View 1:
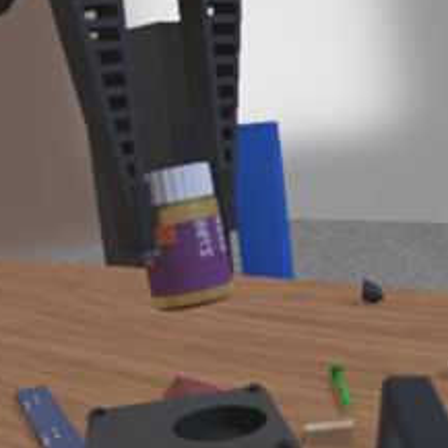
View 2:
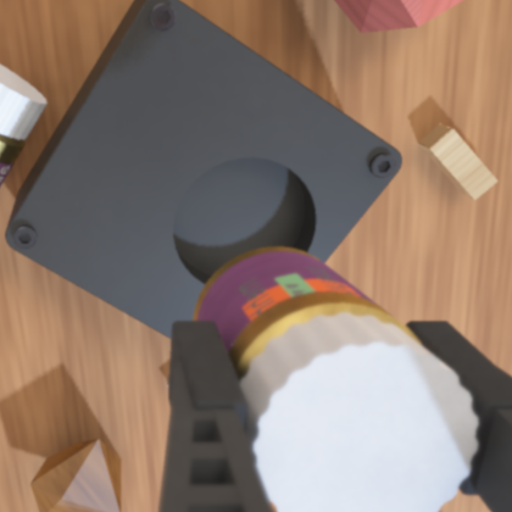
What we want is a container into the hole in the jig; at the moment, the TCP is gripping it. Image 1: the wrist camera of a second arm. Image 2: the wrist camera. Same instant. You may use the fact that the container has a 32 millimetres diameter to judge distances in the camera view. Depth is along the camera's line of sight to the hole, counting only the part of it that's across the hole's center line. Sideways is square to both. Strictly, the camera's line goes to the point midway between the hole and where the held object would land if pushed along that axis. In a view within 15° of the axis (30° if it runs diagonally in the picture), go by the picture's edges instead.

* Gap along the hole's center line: 52.9 mm
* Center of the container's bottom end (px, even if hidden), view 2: (268, 318)
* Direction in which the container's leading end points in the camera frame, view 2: [0.00, -0.26, 0.97]
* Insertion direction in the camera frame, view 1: [0.11, 0.96, 0.25]

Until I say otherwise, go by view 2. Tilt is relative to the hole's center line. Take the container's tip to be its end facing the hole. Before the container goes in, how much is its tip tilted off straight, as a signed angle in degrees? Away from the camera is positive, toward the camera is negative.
+6°
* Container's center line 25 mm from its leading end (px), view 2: (304, 367)

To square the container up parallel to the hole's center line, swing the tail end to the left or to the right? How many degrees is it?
Left, 4°

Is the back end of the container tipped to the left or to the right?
right
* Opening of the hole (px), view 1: (219, 422)
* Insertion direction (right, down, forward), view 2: [0.00, -0.37, 0.93]
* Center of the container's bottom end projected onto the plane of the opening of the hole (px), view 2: (221, 234)
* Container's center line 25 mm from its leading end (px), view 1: (182, 239)
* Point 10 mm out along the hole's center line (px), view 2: (252, 240)
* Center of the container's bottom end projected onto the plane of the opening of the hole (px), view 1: (211, 428)
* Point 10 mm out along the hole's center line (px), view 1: (217, 400)
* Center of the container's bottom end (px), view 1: (194, 302)

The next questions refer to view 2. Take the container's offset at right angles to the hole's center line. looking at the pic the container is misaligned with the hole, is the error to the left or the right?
to the left

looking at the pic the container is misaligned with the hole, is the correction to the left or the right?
to the right
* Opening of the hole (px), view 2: (244, 227)
